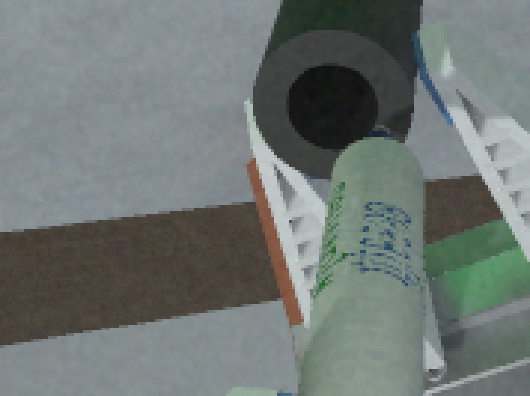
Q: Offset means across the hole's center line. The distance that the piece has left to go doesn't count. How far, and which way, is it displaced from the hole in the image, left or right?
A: 7.6 mm right
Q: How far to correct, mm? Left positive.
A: 7.6 mm
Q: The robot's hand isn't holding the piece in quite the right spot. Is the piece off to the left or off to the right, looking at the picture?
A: It's off to the right.
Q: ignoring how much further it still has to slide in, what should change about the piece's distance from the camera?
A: make it closer
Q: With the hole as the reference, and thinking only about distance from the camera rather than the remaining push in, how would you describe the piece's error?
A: Further from the camera than the target
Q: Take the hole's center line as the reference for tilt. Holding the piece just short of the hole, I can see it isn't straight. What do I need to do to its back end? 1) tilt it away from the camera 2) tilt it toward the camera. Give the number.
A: 1
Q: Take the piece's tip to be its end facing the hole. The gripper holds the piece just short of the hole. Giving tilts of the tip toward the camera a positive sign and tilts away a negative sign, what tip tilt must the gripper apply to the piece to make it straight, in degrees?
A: +6°
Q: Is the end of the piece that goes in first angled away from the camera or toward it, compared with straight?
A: away
